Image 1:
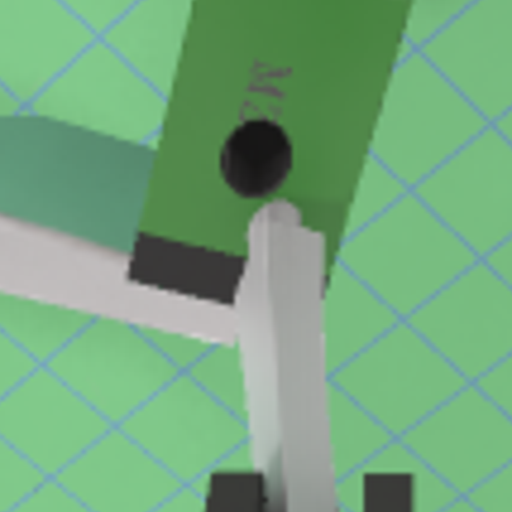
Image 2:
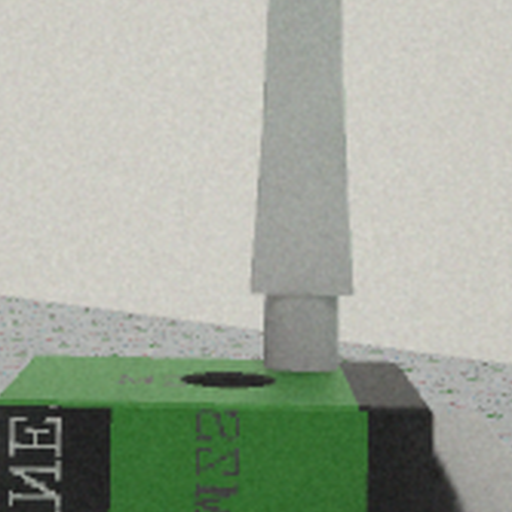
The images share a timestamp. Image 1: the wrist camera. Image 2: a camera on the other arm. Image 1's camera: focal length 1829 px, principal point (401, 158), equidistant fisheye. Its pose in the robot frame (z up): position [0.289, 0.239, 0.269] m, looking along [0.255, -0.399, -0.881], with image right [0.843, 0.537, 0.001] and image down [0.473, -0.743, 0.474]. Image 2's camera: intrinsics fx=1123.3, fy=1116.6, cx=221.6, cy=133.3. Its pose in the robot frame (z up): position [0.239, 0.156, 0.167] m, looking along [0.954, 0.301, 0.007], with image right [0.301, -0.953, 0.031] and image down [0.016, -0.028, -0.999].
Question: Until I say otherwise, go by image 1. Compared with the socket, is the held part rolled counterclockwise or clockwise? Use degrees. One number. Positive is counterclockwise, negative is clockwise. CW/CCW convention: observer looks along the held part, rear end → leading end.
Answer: -4

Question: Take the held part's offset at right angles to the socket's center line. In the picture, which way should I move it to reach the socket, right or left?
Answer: left

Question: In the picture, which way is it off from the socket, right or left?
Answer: right

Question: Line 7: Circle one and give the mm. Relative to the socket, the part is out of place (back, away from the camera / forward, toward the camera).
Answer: Back, away from the camera, 5.5 mm

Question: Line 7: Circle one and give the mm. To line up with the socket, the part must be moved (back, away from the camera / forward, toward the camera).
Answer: Forward, toward the camera, 5.5 mm

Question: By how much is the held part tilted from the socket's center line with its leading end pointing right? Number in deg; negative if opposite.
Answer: -6

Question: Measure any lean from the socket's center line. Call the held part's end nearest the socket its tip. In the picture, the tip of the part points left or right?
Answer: left
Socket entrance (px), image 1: (256, 159)
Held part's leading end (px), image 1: (274, 229)
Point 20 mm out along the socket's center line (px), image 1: (235, 303)
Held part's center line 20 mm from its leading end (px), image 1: (286, 387)
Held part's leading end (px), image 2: (300, 368)
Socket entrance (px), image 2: (228, 379)
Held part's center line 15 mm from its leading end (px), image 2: (303, 164)
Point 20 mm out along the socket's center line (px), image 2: (233, 97)
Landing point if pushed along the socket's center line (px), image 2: (300, 373)
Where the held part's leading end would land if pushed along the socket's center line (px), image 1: (275, 227)
